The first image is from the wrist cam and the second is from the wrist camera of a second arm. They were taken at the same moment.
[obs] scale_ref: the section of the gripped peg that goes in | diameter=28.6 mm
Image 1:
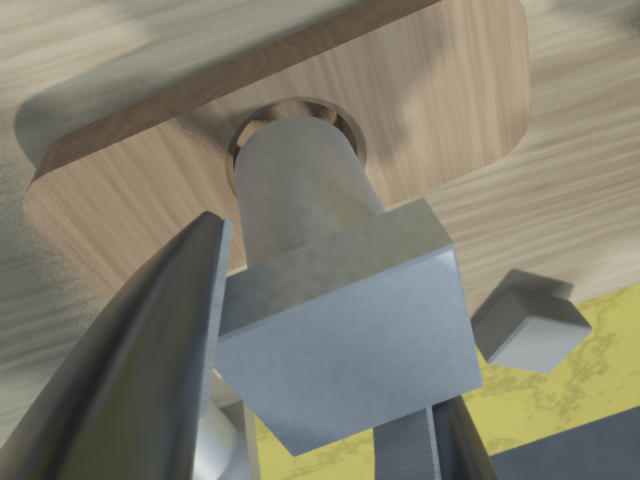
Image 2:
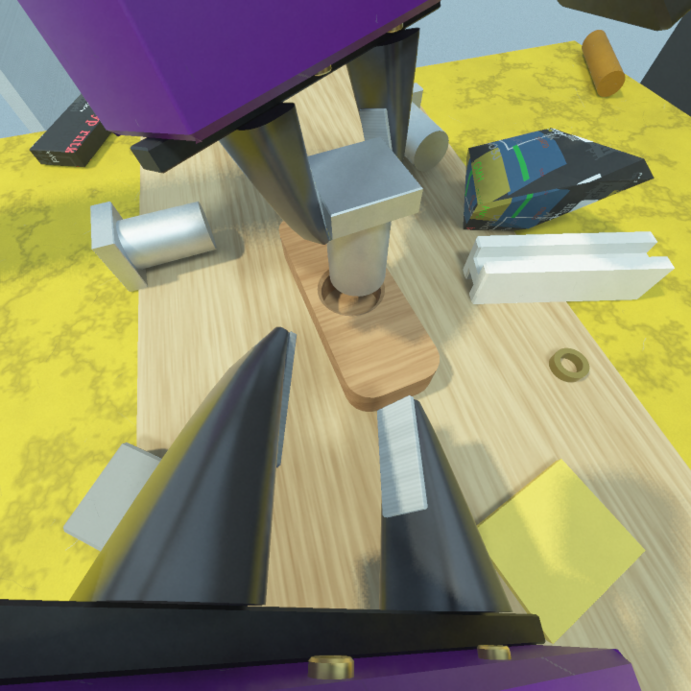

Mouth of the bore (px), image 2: [351, 288]
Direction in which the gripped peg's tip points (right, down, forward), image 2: [0.03, 0.49, 0.87]
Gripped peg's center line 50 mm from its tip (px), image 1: [348, 335]
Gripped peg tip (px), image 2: [357, 274]
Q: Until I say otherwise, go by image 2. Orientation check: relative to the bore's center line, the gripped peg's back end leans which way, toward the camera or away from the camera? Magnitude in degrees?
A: 0°
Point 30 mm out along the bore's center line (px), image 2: [351, 246]
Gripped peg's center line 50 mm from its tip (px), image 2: [357, 188]
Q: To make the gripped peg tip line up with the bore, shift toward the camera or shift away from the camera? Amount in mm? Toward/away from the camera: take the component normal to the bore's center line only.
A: Toward, 2.2 mm
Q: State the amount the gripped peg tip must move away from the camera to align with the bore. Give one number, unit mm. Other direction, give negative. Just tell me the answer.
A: -2.2
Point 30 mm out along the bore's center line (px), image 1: [322, 236]
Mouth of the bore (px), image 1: [297, 165]
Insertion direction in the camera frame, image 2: [0.00, 0.49, 0.87]
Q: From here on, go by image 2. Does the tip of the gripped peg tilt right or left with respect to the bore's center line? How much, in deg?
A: Right, 1°
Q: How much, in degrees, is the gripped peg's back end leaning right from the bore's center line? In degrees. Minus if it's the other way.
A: -1
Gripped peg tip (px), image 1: [295, 172]
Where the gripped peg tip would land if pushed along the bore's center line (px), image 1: [289, 154]
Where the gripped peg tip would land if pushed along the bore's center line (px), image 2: [357, 284]
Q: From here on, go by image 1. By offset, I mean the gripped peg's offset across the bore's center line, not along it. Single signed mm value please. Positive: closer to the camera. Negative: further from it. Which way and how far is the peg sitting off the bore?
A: 3.7
